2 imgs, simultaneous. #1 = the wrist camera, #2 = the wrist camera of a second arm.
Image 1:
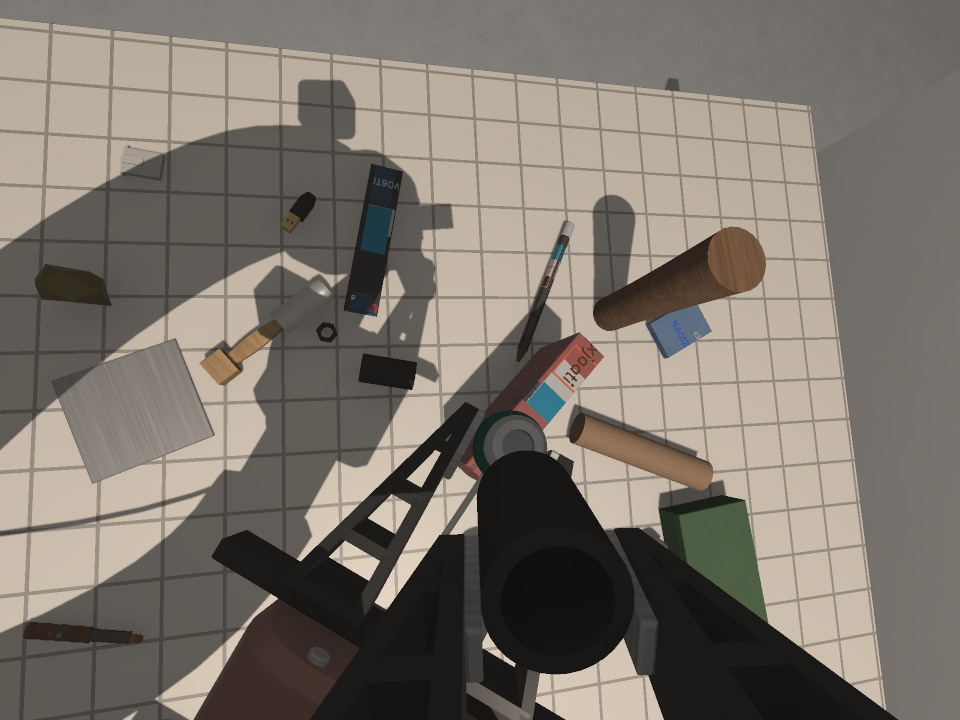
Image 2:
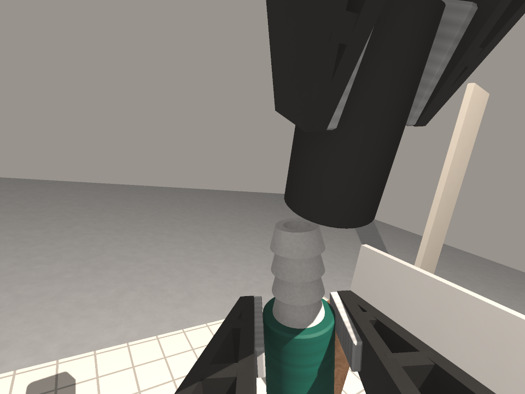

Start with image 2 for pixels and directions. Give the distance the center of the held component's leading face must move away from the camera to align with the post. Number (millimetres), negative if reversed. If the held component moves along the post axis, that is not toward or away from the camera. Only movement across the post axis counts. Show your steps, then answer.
Leading end at [328, 204], post at [296, 224]
Gap along the axis ≈ 7.8 mm
Pushed straight on, it lands at [327, 236]
Its miss has a component of 10.9 px towards the camera
Scale that way ≈ 1.39 px/mm
Offset = 10.9 / 1.39 = 7.8 mm
=> 7.8

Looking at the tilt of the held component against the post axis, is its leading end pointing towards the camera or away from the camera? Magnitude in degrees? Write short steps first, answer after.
If it were straight, the held component would be seen about 75° from end-on
It's seen about 64° from end-on
Its rear end leans 75 - 64 = 11° towards the camera, so its leading end points away from the camera
=> 11° away

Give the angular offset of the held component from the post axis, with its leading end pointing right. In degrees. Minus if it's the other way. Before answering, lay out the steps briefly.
Leading end at [328, 204]
30 mm back along its center line: [363, 59]
If it were straight, that would be at [329, 63]
The difference has a component of 29.6 px right
At about 5.39 px/mm, that's 29.6 / 5.39 = 5.5 mm
Its rear end leans asin(5.5 / 30) = 11° that way, so its leading end points left
=> -11

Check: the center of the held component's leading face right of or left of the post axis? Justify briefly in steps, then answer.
Leading end at [328, 204], post at [296, 224]
Gap along the axis ≈ 7.8 mm
Pushed straight on, it lands at [327, 236]
Its miss has a component of 30.9 px right
Scale that way ≈ 4.02 px/mm
Offset = 30.9 / 4.02 = 7.7 mm
=> Right
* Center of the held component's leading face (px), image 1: [525, 498]
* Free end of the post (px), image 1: [518, 445]
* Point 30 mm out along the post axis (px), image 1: [533, 442]
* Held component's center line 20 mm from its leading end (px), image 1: [539, 540]
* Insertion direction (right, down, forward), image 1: [-0.01, 0.19, 0.98]
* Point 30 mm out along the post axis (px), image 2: [295, 107]
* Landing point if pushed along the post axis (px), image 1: [522, 495]

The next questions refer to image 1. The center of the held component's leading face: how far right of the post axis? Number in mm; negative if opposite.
0.8
